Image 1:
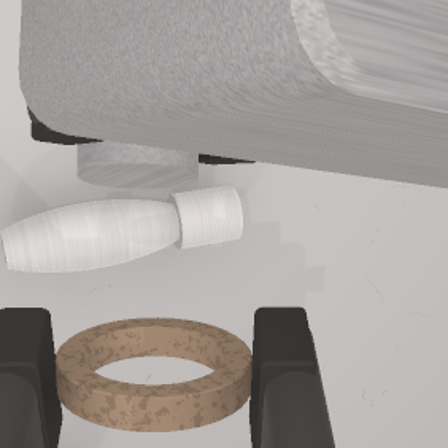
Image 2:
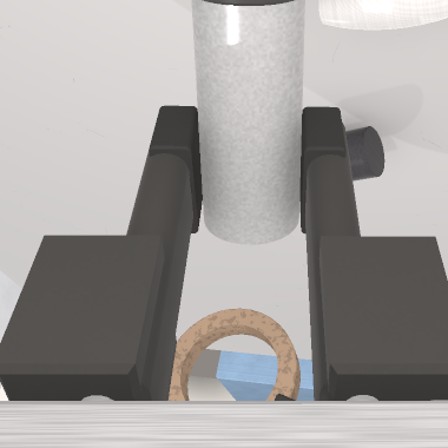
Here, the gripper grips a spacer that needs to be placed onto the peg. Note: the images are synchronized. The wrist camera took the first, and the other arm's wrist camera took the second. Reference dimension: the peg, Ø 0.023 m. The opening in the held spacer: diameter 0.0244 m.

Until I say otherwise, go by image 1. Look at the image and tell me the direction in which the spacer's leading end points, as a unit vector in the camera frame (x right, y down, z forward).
[0.01, -0.90, -0.44]
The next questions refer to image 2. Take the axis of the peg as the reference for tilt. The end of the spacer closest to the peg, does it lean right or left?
It leans left.
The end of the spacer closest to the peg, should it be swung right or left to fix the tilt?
It should be swung right.
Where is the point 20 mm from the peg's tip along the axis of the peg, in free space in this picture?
(252, 282)
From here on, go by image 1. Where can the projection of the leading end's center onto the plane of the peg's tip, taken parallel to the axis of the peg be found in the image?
(154, 155)
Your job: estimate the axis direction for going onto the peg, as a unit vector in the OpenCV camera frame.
[0.00, -1.00, -0.03]
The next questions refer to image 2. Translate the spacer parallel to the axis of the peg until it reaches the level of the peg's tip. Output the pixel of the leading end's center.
(224, 260)
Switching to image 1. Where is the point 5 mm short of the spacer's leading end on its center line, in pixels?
(154, 379)
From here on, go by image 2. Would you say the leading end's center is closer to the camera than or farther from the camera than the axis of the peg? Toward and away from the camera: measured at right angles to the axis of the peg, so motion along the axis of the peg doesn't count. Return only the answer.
Closer
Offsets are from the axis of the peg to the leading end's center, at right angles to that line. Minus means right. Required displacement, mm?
-7 mm
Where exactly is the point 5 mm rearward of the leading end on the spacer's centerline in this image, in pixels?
(233, 378)
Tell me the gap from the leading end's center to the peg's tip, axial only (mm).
33 mm
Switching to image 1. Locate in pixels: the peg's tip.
(138, 177)
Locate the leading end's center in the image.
(154, 353)
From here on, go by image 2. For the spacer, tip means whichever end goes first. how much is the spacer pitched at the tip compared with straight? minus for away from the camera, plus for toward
+21°
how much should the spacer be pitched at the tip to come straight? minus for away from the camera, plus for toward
-21°
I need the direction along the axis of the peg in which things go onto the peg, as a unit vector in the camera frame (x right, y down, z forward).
[0.01, -0.88, -0.48]
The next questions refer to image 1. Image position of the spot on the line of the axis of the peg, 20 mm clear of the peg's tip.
(138, 283)
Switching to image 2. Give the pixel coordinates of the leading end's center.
(228, 371)
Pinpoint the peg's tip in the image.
(251, 216)
